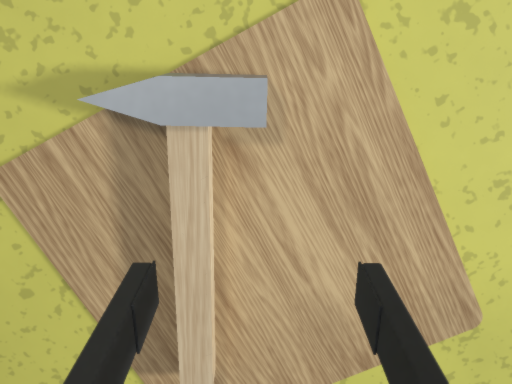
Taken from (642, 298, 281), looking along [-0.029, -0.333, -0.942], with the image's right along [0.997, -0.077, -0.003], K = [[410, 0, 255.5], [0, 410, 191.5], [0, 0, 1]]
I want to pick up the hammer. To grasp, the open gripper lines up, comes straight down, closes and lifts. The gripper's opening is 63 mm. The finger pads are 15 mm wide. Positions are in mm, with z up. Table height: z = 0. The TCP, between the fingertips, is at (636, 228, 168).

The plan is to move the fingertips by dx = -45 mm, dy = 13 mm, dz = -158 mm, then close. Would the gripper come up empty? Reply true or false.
false

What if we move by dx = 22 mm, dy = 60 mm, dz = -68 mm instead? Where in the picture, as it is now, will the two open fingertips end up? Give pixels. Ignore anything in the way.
(223, 69) and (371, 70)

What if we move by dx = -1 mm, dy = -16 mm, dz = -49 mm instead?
(185, 255) and (327, 255)

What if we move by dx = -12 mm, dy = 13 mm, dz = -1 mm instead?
(113, 246) and (317, 247)

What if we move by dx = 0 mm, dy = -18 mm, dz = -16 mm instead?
(175, 301) and (345, 301)
